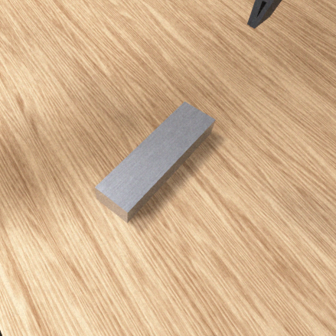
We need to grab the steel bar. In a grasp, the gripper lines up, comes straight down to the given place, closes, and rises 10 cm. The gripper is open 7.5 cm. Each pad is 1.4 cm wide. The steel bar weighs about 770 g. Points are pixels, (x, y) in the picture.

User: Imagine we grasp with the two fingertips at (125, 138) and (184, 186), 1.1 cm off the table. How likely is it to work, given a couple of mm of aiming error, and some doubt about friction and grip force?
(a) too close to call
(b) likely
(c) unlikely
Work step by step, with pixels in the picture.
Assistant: Way in: clear.
The fingers overlap it by 1.0 cm from their tips.
Width at the pads: 3.7 cm
Once gripped, the pads press on it about 5° from head-on.
Weight: about 770 g
Center of mass: (157, 158), 0.6 cm horizontally from the middle of where it's gripped
The pads can hold that.
Answer: b
